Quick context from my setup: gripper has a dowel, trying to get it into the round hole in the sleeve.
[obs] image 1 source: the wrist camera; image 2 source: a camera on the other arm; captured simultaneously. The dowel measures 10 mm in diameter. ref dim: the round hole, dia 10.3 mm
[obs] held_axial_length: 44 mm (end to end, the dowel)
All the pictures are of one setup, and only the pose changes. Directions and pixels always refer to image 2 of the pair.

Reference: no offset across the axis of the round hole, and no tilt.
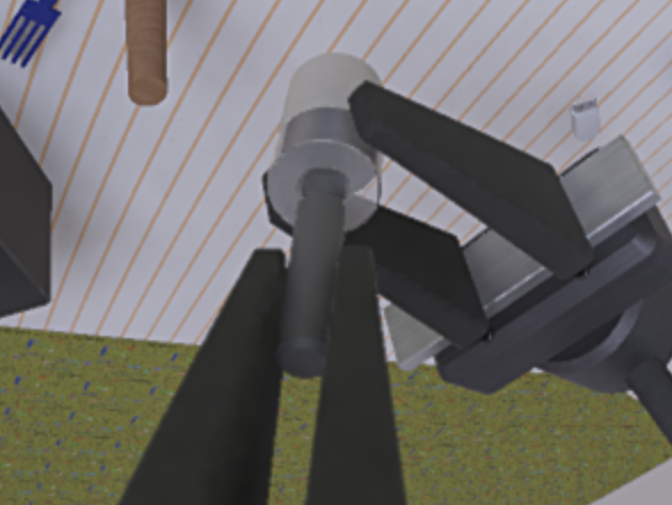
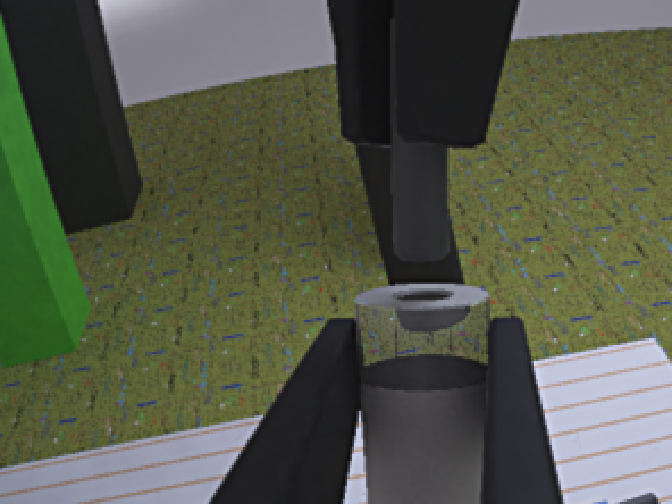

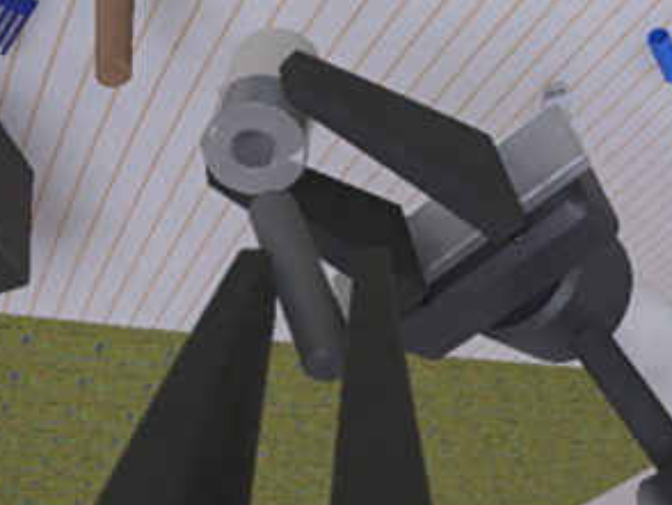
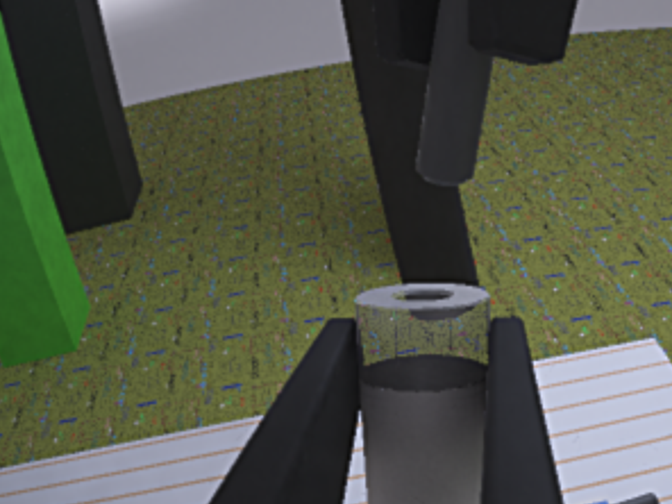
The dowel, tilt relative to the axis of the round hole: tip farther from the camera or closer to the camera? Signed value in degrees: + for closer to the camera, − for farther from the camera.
-19

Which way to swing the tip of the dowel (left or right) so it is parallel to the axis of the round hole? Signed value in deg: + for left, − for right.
-8

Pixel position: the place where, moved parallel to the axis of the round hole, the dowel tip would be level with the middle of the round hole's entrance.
(445, 299)

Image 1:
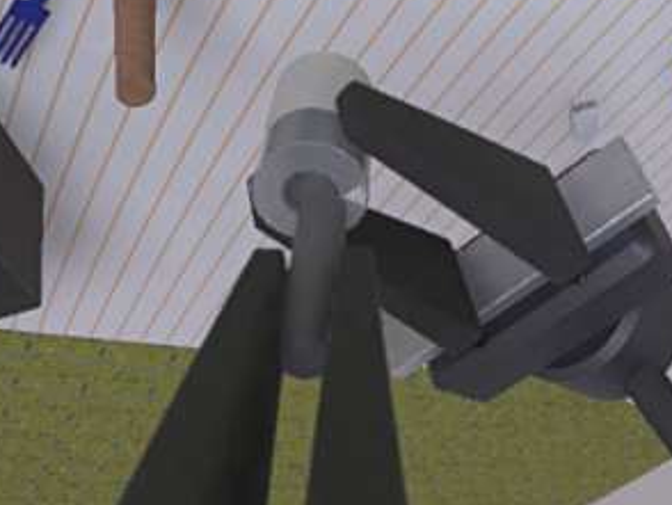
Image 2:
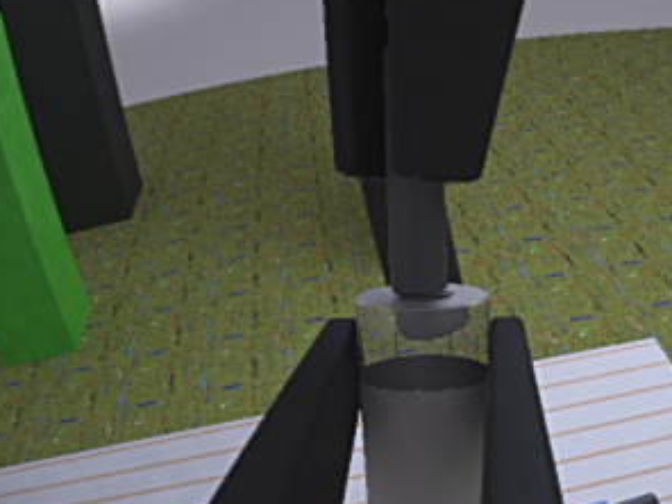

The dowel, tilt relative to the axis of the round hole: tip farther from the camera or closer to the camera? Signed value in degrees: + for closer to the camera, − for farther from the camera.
1

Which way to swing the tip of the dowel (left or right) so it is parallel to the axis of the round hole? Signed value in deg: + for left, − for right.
1

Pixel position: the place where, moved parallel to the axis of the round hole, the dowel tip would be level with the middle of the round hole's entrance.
(419, 299)

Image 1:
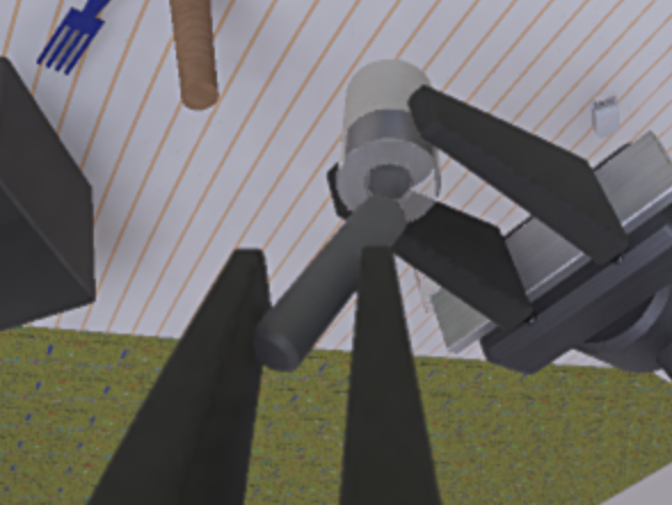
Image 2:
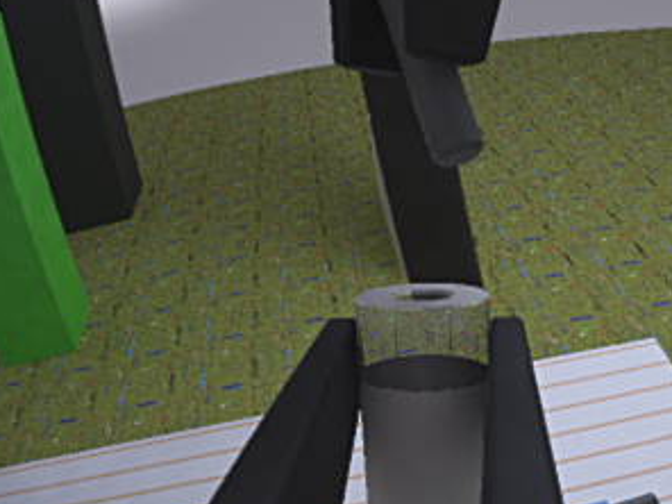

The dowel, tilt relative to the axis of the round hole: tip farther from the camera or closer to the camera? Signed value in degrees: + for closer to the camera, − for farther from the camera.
20

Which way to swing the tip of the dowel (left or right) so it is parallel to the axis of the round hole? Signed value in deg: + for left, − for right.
17

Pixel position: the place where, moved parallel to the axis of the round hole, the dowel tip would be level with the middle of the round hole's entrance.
(462, 287)

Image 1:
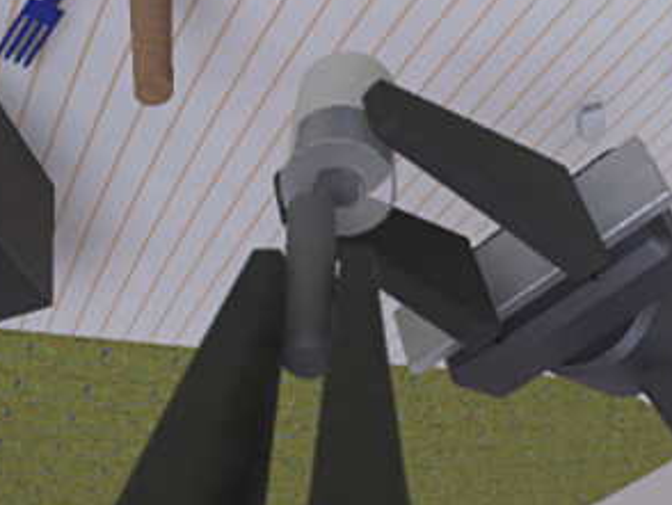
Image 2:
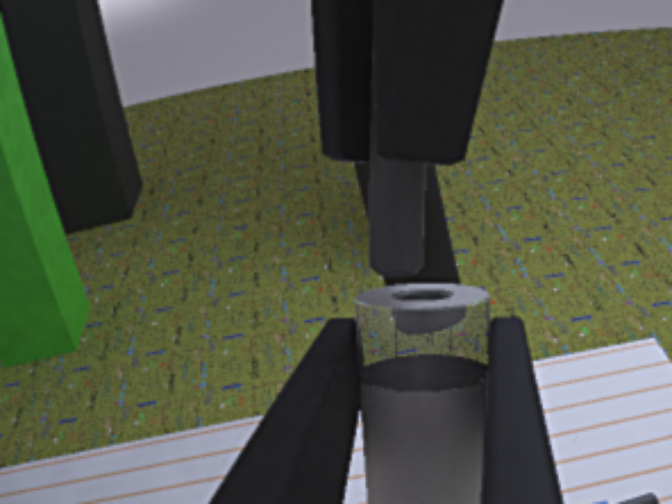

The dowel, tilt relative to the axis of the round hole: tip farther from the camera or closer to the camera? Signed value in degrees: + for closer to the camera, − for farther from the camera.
-3

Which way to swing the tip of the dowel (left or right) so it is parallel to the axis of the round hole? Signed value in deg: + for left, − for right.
-2

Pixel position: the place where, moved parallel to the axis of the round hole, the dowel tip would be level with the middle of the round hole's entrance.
(396, 292)
